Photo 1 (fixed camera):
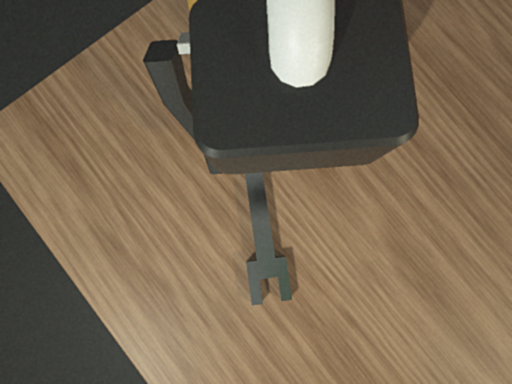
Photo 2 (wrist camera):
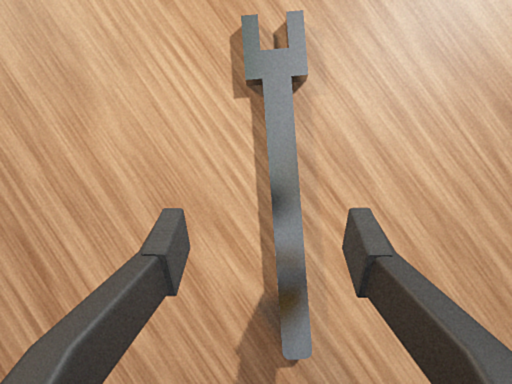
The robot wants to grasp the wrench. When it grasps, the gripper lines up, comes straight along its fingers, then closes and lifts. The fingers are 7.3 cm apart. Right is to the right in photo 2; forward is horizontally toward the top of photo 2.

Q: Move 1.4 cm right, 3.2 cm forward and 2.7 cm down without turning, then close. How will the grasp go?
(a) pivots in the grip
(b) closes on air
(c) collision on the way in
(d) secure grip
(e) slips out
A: d

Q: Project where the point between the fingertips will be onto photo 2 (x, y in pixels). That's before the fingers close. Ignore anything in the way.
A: (289, 166)

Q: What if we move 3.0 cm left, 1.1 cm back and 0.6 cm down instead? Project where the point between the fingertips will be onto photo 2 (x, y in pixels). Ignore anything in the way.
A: (202, 250)

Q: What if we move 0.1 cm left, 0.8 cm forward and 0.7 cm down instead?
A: (263, 211)

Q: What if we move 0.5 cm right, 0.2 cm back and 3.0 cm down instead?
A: (273, 227)

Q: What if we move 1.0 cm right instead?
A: (286, 229)

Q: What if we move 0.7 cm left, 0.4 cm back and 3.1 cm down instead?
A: (253, 230)
